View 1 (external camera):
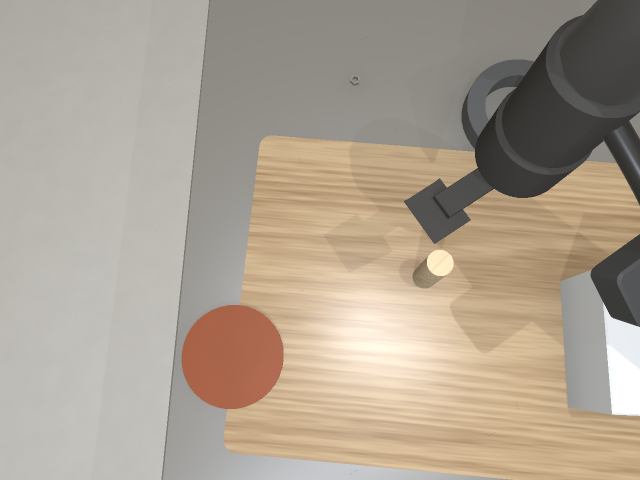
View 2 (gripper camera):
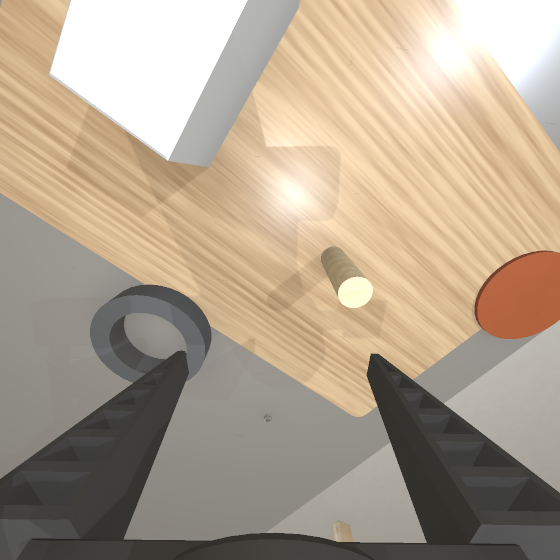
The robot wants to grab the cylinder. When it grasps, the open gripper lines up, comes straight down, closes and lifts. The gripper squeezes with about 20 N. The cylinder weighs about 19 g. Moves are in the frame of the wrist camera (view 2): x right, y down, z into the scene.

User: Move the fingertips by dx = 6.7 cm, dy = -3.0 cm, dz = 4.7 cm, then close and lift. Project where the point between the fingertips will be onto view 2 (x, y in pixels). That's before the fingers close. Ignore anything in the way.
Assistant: (367, 302)

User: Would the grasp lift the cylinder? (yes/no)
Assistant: no

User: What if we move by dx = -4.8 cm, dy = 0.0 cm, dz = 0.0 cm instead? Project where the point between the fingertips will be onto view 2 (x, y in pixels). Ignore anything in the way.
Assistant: (192, 363)

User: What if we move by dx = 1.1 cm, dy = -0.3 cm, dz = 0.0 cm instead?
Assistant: (298, 358)
